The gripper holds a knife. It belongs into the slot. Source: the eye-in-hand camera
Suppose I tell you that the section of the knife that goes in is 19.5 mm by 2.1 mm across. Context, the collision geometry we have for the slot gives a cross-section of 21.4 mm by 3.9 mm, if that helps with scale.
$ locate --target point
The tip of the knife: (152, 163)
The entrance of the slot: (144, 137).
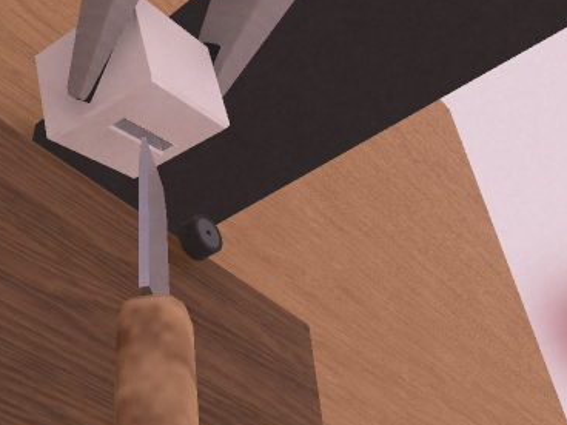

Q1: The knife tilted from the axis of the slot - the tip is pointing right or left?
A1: Right
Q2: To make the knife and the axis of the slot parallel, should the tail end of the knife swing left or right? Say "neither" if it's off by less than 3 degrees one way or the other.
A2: Right
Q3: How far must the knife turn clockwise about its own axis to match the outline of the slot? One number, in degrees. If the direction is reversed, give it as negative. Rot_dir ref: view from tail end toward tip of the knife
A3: -25
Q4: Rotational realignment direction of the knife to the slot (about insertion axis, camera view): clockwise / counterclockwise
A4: counterclockwise
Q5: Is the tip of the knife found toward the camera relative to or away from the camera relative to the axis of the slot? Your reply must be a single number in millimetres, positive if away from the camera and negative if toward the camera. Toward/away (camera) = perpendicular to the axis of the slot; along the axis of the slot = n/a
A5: -6.2
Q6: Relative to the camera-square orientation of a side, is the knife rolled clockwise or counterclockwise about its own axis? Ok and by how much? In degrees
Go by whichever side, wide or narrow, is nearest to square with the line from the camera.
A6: 13 degrees counterclockwise
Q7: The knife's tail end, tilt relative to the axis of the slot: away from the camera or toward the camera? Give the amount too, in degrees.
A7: 15 degrees toward
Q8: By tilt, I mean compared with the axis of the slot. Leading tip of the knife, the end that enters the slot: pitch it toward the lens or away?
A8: Toward the lens
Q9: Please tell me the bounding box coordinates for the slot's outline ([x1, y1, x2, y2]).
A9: [112, 119, 174, 153]
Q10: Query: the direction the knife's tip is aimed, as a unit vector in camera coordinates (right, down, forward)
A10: [0.01, -0.75, 0.66]
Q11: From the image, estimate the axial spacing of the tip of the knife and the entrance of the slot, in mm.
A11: 11.4
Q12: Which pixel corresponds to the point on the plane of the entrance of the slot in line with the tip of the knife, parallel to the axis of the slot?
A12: (144, 124)
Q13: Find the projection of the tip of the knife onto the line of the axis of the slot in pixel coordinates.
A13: (152, 175)
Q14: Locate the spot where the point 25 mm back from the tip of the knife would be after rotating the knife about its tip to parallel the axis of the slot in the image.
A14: (173, 258)
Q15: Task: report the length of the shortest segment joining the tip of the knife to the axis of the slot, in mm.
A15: 6.2
